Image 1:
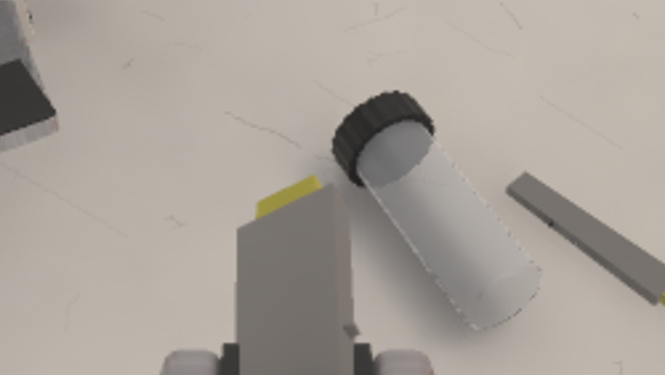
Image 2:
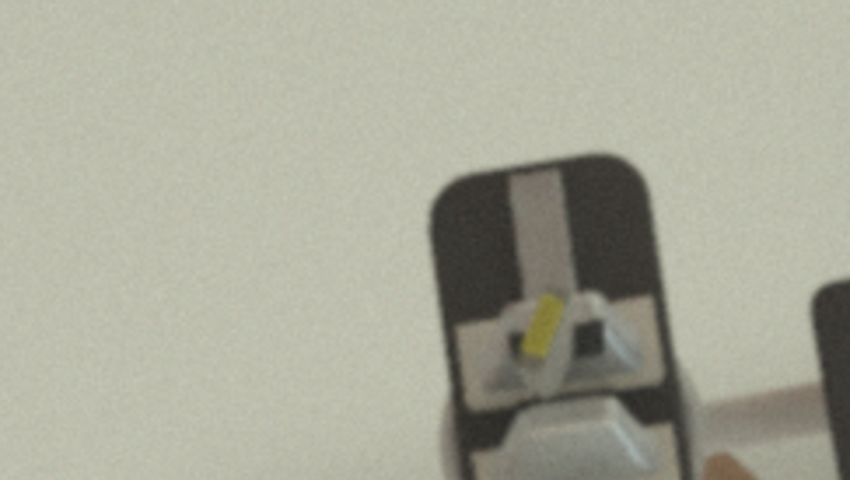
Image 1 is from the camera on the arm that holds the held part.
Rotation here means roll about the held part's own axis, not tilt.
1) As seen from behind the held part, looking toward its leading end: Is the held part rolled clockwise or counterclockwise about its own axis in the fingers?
counterclockwise

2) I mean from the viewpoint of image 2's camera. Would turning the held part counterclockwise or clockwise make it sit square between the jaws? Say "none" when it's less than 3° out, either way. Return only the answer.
counterclockwise

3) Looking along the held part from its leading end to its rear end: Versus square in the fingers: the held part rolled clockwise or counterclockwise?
clockwise

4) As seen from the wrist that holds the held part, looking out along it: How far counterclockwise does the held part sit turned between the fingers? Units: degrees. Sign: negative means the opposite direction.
29
